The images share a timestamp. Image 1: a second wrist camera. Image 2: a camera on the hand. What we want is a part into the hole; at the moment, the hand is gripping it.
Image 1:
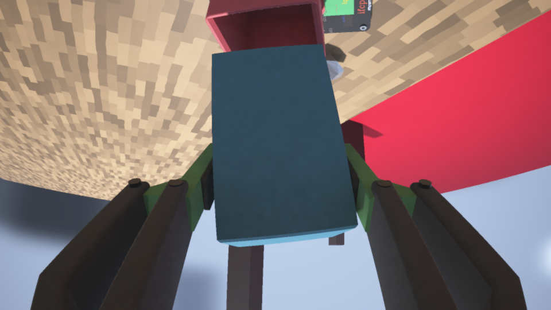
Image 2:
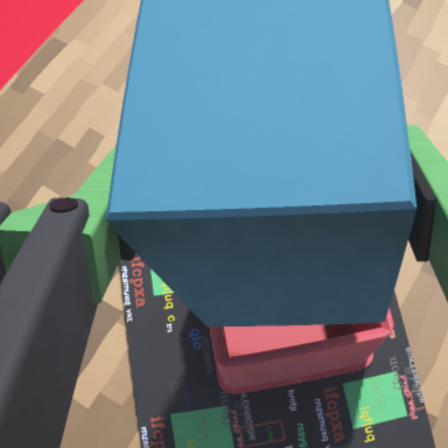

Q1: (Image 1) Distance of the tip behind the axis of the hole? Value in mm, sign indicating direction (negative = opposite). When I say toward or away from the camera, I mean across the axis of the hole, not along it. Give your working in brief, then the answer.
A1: Image 1: tip at (268, 77), hole at (271, 43)
Image 2: tip at (294, 243), hole at (290, 268)
Let g be the gap along the axis, d the offset away from image 1's camera, and s the offset to the right in image 1
s ≈ -0.3 mm
In image 1 it looks 16.8 mm out along the axis: 0.77 g + 0.64 d = 16.8
In image 2 it looks 7.1 mm out along the axis: 0.33 g + 0.94 d - 0.08 s = 7.1
Solving: g = 22.0 mm, d = -0.2 mm
Answer: -0.2
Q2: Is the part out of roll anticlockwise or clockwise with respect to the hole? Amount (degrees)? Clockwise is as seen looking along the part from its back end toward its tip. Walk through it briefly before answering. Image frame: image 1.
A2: Across its tip, its midline runs from (223, 82) to (314, 73)
Matched to the hole, that would run from (225, 86) to (314, 68)
So it's rolled about 11° clockwise
Answer: clockwise, 11°
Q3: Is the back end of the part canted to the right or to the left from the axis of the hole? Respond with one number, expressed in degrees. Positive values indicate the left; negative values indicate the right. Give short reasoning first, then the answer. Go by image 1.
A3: Tip at (268, 77)
50 mm back along its center line: (279, 174)
If it were straight, that would be at (264, 175)
The difference has a component of 15.1 px to the right
At about 2.32 px/mm, that's 15.1 / 2.32 = 6.5 mm
Its back end leans asin(6.5 / 50) = 7° that way, so its tip points to the left
Answer: -7
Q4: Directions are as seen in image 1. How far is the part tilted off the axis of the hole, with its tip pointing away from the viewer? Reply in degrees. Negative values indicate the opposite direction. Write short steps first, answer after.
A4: Tip at (268, 77)
50 mm back along its center line: (279, 174)
If it were straight, that would be at (264, 175)
The difference has a component of 0.8 px toward the viewer
At about 0.57 px/mm, that's 0.8 / 0.57 = 1.4 mm
Its back end leans asin(1.4 / 50) = 2° that way, so its tip points away from the viewer
Answer: +2
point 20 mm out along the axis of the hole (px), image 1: (269, 74)
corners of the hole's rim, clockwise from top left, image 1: (212, 20), (311, 6), (320, 65), (241, 72)
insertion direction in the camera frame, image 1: [0.03, -0.95, 0.31]
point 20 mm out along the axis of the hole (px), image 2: (293, 245)
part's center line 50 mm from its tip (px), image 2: (275, 160)
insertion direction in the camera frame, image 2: [-0.01, 0.51, 0.86]
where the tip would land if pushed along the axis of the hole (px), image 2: (291, 268)
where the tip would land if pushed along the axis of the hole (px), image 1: (270, 43)
